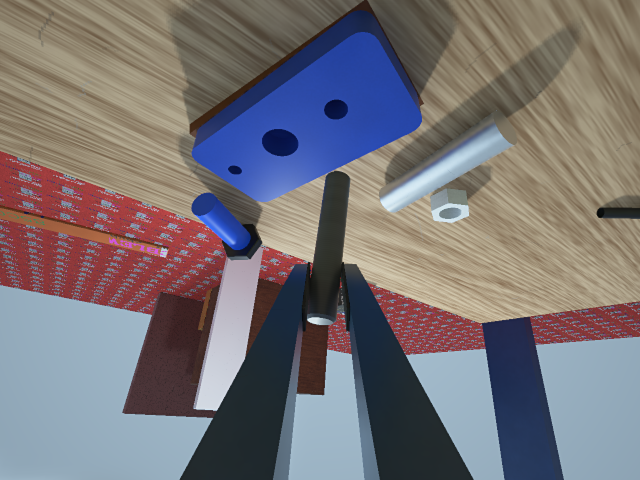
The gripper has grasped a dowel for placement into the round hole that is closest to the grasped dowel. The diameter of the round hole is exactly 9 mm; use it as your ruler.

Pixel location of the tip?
(338, 177)
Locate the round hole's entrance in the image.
(336, 109)
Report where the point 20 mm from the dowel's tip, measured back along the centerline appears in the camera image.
(331, 230)
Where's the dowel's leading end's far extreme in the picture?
(338, 184)
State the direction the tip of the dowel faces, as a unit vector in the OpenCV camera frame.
[0.12, -0.86, 0.49]
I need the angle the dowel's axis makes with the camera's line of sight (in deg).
50
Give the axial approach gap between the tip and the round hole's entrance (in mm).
32.7
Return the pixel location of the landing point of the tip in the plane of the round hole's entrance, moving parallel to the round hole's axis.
(336, 109)
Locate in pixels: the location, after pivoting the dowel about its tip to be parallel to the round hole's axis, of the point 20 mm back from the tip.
(339, 230)
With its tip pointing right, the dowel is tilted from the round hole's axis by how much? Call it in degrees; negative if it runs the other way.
+7
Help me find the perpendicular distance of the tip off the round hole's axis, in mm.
0.2
